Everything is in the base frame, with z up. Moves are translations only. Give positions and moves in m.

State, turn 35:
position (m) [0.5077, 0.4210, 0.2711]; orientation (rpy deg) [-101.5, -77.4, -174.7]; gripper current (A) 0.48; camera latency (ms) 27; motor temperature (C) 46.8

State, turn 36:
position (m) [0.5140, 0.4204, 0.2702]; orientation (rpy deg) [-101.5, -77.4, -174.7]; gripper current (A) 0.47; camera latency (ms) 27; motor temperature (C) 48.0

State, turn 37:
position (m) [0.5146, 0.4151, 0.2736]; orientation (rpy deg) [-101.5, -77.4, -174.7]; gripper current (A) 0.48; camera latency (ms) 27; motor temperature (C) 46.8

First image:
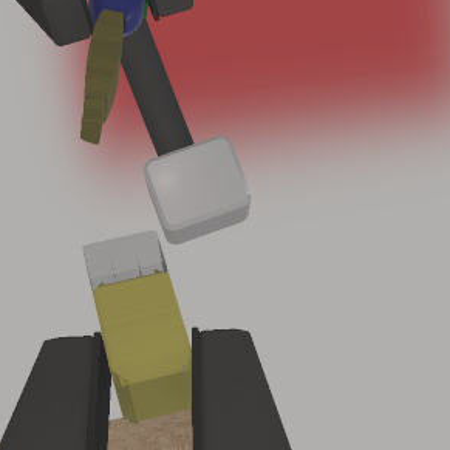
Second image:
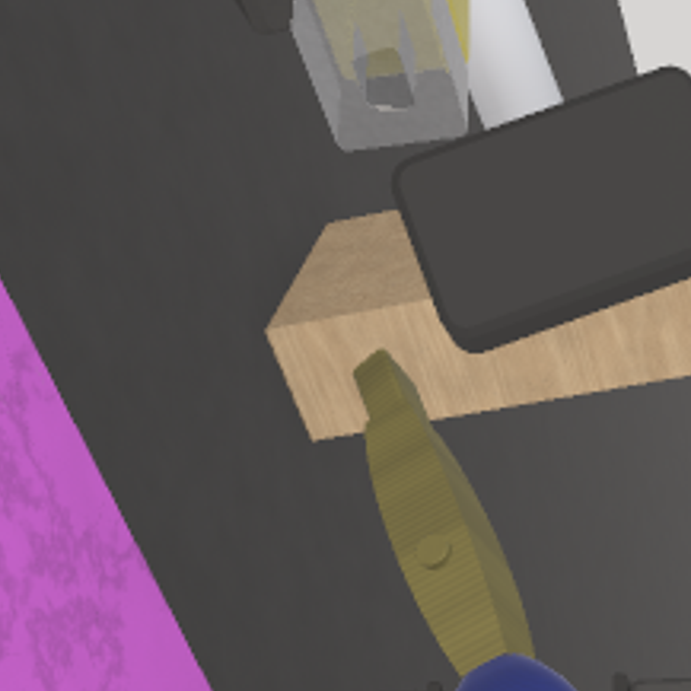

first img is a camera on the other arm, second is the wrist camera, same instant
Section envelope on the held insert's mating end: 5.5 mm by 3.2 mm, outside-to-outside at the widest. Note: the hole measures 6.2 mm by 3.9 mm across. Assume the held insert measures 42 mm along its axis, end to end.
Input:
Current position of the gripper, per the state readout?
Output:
[0.5146, 0.4151, 0.2736]
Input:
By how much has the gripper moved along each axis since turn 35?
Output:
[0.0069, -0.0059, 0.0025]
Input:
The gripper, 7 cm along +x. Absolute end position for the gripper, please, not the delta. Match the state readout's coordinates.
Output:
[0.5846, 0.4151, 0.2736]
